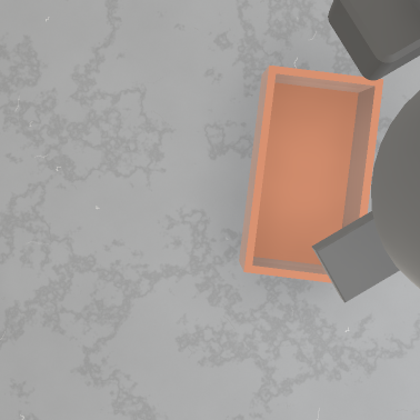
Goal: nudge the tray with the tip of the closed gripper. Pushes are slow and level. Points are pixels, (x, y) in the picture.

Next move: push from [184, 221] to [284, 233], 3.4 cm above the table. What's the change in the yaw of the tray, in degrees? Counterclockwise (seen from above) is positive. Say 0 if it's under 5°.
21
